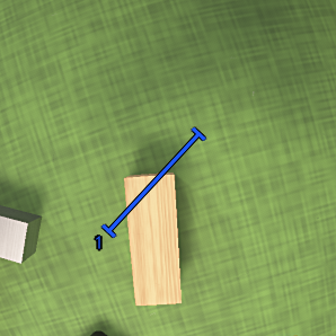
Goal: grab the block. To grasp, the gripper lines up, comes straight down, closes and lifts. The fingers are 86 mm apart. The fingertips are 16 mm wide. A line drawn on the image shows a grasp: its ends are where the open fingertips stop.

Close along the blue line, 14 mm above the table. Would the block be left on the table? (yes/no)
yes
